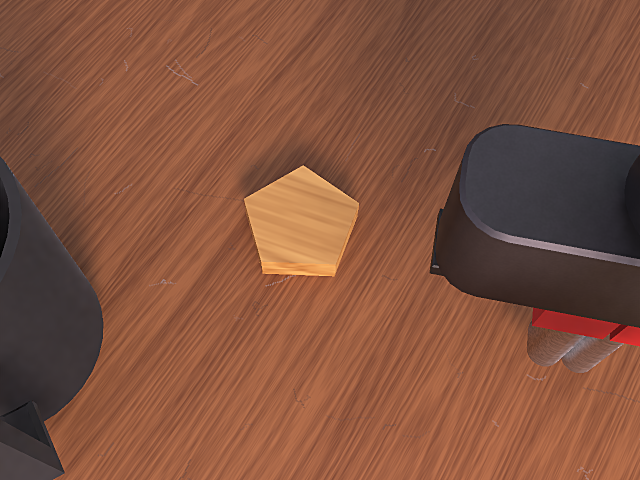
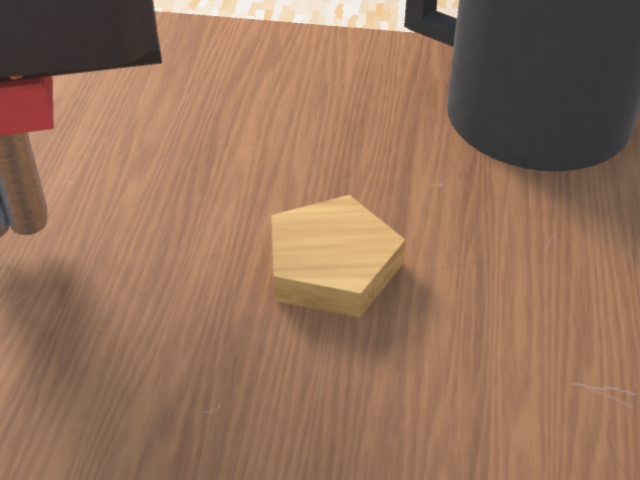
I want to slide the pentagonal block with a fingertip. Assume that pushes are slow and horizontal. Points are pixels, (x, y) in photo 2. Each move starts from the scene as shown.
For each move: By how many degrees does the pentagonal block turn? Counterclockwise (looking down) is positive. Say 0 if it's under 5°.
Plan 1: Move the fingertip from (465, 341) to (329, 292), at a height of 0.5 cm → -38
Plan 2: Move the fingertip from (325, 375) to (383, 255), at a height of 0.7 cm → 54
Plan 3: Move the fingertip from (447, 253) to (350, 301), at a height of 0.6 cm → -55
